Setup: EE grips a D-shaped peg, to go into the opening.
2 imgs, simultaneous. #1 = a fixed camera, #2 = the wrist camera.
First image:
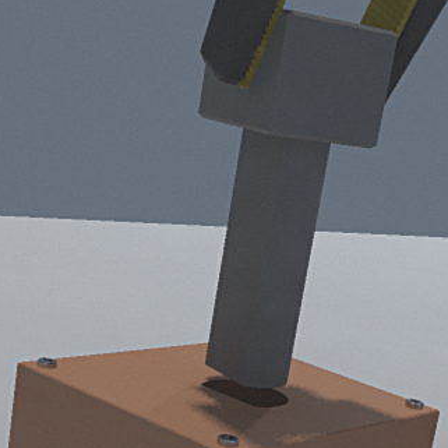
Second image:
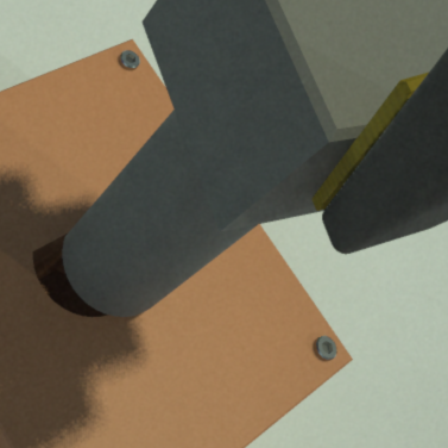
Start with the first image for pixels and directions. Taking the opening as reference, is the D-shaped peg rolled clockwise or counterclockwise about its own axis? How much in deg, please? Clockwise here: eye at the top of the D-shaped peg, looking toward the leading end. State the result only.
16 degrees clockwise
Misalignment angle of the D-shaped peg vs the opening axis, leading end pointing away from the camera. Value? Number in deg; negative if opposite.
0
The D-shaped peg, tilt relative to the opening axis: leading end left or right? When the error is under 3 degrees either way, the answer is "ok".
ok
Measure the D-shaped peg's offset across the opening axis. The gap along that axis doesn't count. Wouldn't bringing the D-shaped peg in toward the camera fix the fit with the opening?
Yes
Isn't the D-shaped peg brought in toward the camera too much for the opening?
No
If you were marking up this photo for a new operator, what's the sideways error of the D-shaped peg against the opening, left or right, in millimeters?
Left, 1 mm
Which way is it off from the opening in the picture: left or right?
Left
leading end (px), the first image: (244, 374)
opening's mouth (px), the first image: (244, 393)
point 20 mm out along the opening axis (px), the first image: (256, 321)
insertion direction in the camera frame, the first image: [-0.16, 0.94, 0.29]
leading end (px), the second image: (117, 259)
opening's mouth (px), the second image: (88, 259)
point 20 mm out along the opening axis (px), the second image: (121, 223)
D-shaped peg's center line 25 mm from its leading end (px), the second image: (164, 213)
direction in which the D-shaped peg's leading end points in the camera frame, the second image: [-0.36, 0.52, 0.77]
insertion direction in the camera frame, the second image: [-0.35, 0.53, 0.77]
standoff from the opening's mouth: 4 mm
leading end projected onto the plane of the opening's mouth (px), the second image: (111, 265)
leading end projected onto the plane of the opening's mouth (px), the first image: (241, 387)
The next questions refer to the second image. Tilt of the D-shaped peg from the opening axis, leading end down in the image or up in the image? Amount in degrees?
0 degrees
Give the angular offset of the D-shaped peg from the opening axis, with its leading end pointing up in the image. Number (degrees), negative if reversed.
0
